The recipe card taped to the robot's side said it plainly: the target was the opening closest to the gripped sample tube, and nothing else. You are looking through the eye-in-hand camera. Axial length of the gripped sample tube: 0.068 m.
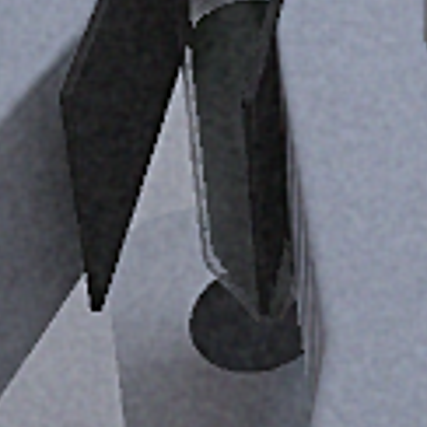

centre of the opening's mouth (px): (259, 314)
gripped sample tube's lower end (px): (270, 313)
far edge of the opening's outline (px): (255, 261)
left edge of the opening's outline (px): (189, 326)
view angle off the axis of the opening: 40 deg
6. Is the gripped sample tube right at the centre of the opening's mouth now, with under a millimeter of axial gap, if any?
yes
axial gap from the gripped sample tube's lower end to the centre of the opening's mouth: 0.2 mm
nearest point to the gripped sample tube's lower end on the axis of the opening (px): (259, 313)
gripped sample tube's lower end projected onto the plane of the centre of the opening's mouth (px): (270, 314)
